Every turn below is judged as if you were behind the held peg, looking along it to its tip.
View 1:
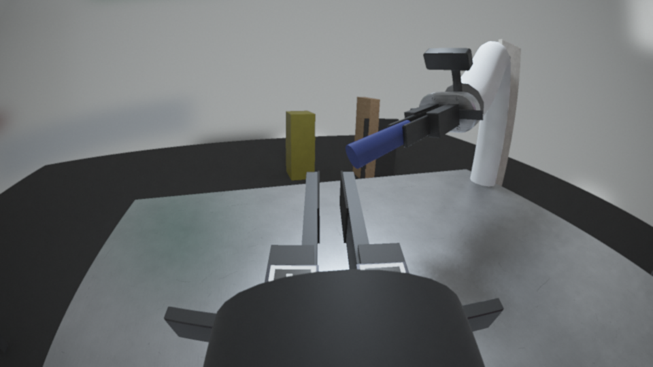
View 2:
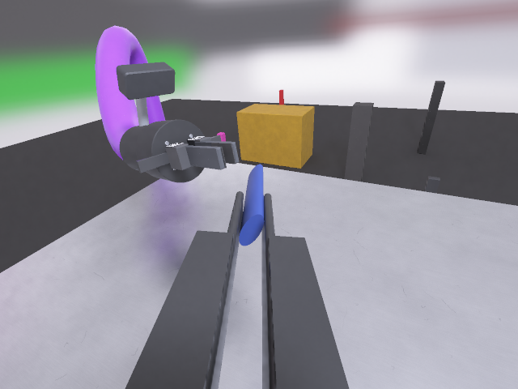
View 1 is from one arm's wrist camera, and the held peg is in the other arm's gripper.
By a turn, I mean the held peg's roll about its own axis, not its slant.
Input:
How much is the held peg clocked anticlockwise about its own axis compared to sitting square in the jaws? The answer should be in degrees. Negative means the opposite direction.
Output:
-25

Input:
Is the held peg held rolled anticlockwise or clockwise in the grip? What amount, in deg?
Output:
Clockwise, 25°
